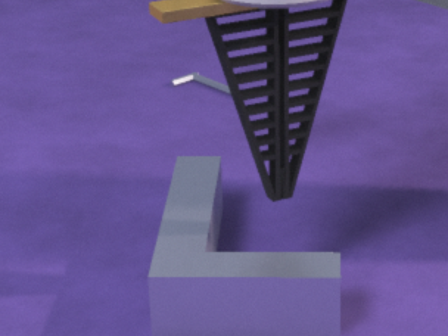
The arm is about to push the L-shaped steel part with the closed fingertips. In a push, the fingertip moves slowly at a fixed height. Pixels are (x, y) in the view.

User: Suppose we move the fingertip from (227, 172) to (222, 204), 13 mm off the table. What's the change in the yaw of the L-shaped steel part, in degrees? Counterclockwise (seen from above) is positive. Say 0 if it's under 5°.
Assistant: 0

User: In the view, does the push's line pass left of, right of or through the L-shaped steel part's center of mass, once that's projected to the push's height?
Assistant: Through it

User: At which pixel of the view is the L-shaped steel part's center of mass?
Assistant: (214, 256)

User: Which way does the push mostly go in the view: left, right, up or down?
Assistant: down
